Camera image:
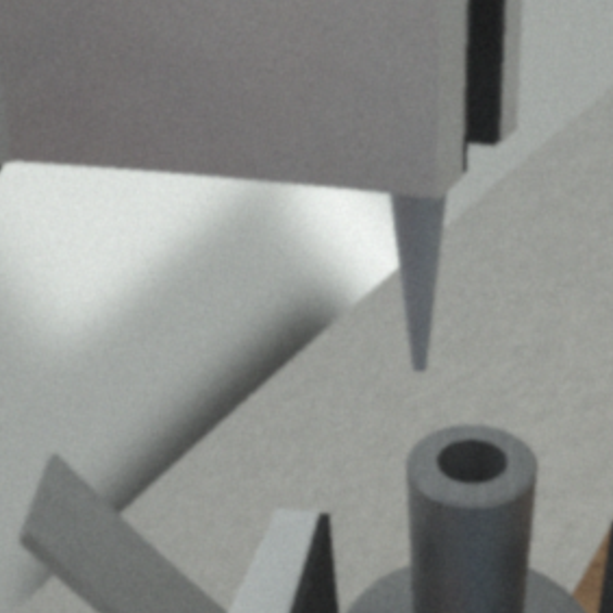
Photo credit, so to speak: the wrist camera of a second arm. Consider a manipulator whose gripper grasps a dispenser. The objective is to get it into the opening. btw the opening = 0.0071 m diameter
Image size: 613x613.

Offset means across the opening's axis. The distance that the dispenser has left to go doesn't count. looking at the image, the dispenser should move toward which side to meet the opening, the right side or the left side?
the right side

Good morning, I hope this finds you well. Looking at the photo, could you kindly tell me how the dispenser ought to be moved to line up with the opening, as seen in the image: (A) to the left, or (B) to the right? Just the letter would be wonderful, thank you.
B

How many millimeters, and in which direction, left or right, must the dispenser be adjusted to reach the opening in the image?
5.0 mm, right

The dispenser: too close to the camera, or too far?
Too close

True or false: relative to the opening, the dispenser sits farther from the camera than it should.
False
